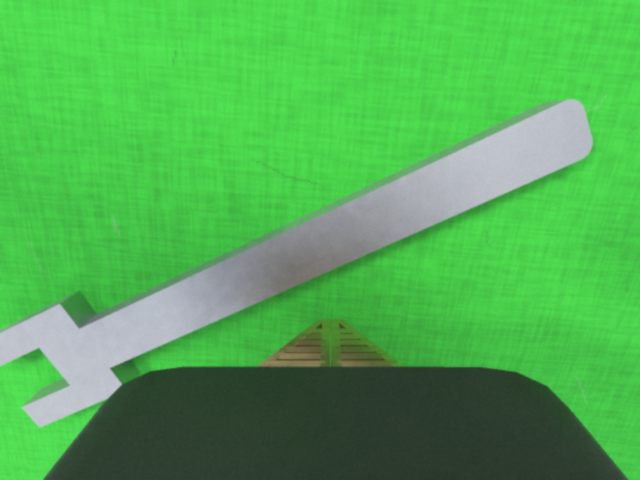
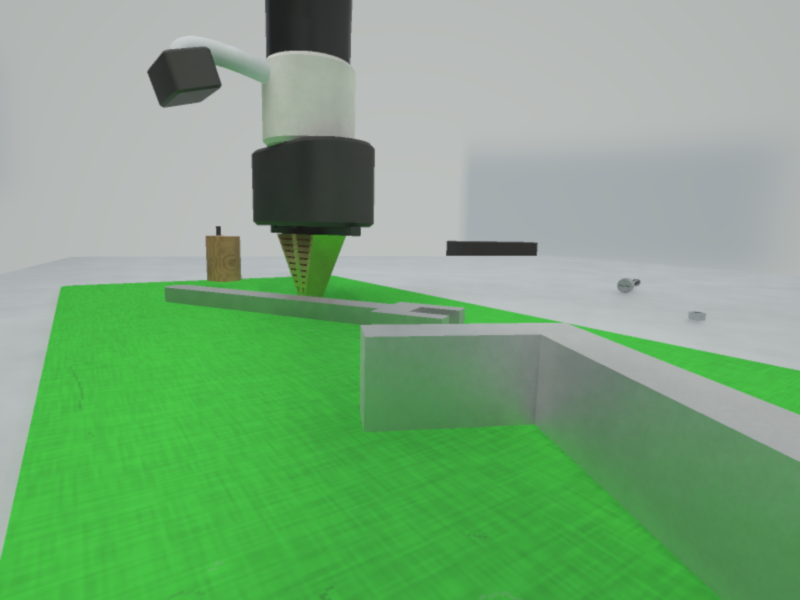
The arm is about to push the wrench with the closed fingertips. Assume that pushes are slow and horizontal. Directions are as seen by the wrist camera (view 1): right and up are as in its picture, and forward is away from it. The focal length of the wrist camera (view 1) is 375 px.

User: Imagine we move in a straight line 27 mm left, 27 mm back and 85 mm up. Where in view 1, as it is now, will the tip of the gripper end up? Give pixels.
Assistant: (250, 96)

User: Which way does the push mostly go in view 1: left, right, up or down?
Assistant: up

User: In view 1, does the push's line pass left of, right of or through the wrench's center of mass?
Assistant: Right of it

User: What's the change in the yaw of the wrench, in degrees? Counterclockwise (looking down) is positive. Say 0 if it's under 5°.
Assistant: 34
